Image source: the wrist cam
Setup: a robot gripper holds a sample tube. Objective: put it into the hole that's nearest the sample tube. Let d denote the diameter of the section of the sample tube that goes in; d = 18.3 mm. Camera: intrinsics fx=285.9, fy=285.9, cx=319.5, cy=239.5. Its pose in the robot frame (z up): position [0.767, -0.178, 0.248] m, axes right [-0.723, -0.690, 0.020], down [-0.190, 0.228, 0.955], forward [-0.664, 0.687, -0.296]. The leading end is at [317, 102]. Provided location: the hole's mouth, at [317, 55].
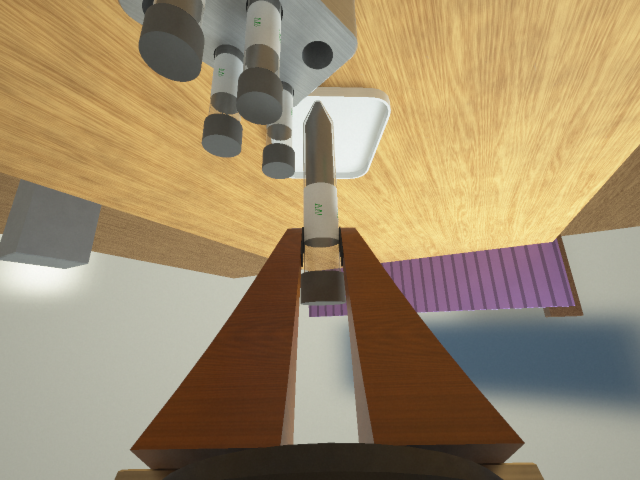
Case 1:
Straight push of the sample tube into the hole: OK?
Yes. It's lined up and straight, so guide it straight in.

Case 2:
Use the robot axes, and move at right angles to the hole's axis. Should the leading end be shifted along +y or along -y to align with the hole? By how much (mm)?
0.6 mm -y

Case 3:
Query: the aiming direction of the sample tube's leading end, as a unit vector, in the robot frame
[0.00, 0.01, -1.00]

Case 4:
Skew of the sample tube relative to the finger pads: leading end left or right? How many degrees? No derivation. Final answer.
1 deg left

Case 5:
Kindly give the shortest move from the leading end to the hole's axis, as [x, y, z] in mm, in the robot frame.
[-0.3, -0.6, 0.0]

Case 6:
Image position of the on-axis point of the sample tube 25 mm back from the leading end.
[318, 137]

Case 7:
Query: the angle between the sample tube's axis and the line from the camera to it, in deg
47

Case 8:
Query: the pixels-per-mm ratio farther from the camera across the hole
1.4

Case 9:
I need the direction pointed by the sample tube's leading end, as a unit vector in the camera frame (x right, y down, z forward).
[-0.03, -0.95, 0.30]

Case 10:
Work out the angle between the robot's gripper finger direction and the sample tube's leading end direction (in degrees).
36

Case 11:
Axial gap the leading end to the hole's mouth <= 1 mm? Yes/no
no

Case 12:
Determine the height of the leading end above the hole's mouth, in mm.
37.1

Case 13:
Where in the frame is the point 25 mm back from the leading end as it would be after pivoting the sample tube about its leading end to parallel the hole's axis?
[318, 137]

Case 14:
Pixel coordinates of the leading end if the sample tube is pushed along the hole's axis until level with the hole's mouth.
[316, 56]
